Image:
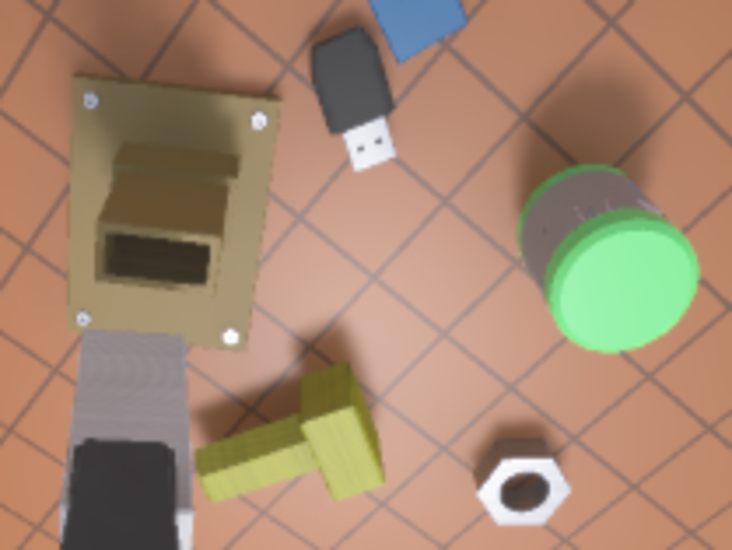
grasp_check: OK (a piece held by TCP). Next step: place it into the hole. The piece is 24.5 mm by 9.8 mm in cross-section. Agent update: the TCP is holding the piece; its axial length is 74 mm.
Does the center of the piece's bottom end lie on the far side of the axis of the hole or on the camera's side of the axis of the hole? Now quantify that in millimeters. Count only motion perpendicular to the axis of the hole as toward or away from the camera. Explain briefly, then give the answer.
Tip at [133, 348], hole at [156, 259]
Gap along the axis ≈ 7.7 mm
Pushed straight in, it lands at [136, 335]
Its miss has a component of 78.2 px away from the camera
Scale that way ≈ 3.81 px/mm
Offset = 78.2 / 3.81 = 20.5 mm
So: 20.5 mm to the far side
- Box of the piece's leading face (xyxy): [85, 330, 181, 366]
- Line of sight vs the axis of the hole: 22°
